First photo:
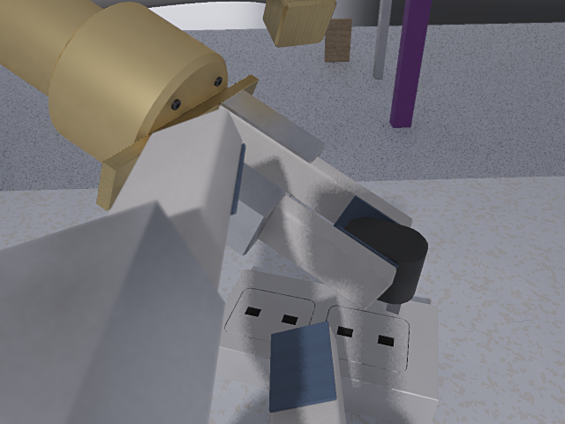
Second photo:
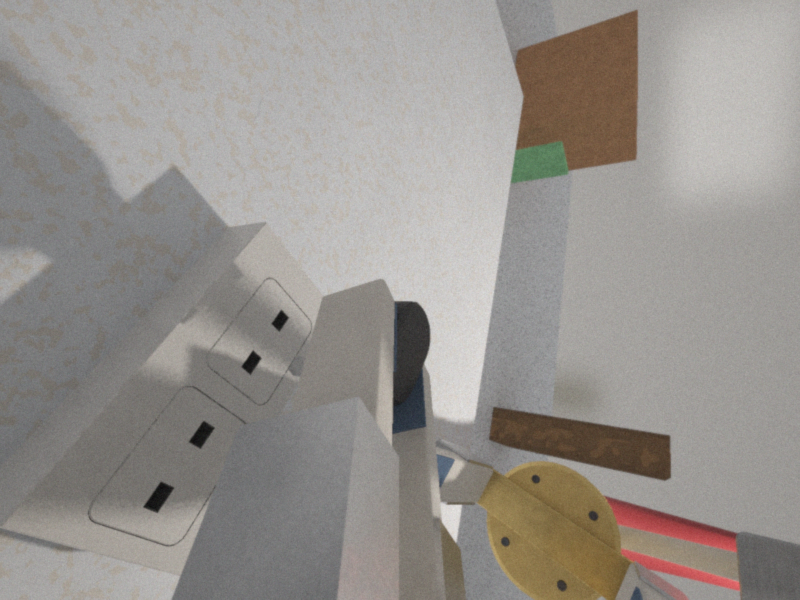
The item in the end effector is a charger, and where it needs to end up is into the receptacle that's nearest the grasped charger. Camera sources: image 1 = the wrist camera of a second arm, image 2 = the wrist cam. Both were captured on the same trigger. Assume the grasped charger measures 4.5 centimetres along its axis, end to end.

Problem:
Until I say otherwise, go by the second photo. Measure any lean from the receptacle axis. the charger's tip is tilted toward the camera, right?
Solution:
yes

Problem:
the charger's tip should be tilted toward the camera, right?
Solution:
no

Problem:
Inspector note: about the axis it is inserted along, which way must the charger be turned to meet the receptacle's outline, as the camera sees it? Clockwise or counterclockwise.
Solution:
counterclockwise
